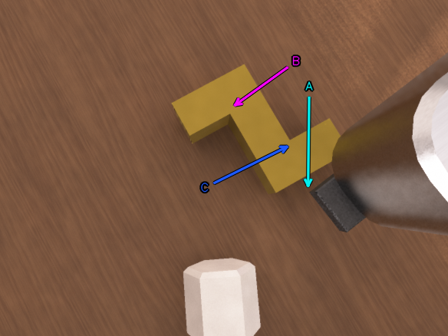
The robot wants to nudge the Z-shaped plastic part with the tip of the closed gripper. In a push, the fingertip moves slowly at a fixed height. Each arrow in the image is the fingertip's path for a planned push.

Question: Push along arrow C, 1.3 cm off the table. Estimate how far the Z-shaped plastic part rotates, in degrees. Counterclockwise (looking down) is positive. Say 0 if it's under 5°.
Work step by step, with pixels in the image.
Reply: The push goes from (214, 182) to (287, 146).
In the image, it goes mostly right.
The center of mass is at (256, 131).
The push's line passes below the center of mass.
Pushing right, below the center of mass, turns it counterclockwise.
Answer: 31
